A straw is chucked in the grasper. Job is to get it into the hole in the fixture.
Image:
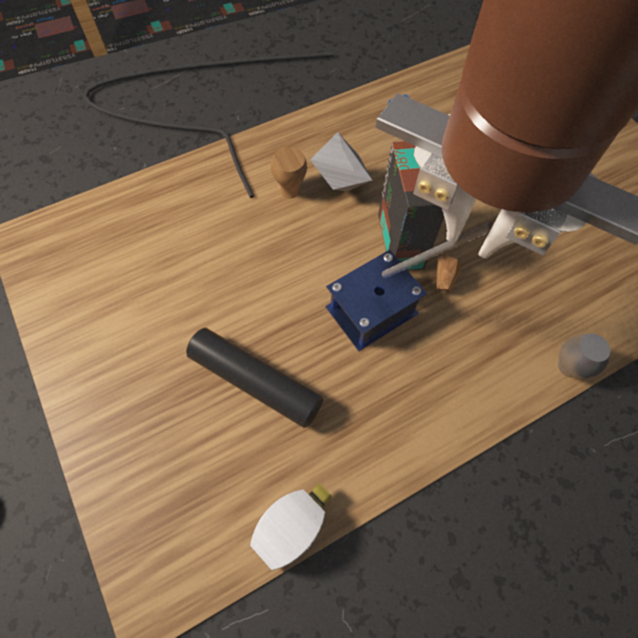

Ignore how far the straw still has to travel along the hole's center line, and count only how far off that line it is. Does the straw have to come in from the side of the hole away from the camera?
Yes

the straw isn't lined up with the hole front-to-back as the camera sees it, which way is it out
back, away from the camera

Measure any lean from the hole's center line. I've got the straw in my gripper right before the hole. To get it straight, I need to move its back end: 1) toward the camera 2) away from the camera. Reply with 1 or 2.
2

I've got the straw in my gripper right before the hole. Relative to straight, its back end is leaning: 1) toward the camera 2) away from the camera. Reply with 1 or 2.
1

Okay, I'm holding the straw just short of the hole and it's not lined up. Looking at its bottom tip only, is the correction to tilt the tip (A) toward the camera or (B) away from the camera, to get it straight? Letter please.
A

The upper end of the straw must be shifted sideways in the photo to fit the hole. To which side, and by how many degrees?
Left, 28°
